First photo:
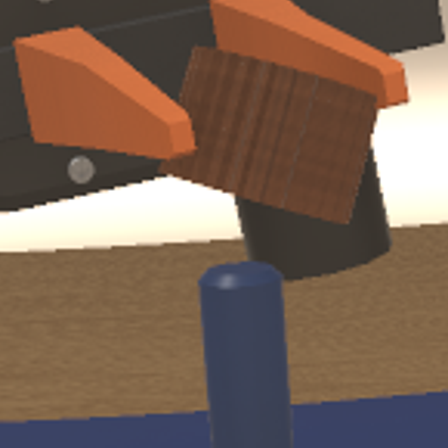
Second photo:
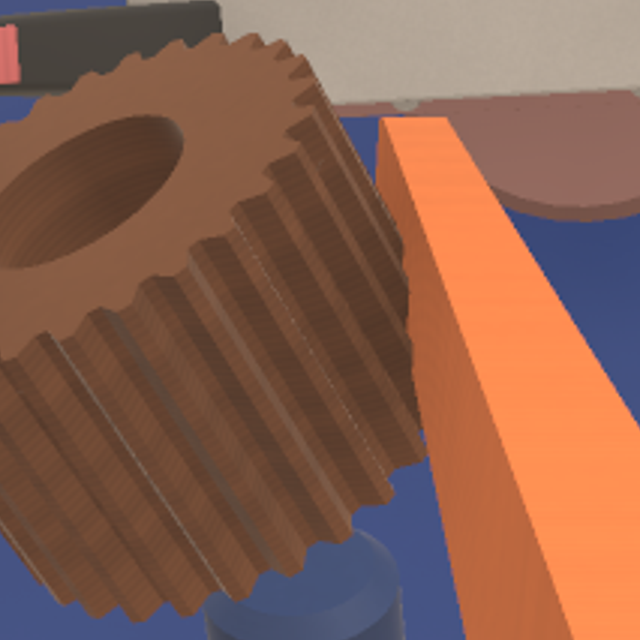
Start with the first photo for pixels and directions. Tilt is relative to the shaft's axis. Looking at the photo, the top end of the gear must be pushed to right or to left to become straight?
left
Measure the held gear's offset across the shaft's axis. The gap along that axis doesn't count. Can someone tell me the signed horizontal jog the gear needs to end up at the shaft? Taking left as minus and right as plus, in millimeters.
-2 mm
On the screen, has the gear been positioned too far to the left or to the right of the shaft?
It has been positioned too far to the right.
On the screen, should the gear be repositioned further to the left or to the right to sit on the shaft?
It should be repositioned further to the left.
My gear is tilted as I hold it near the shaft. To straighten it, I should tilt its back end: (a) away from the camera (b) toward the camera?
b
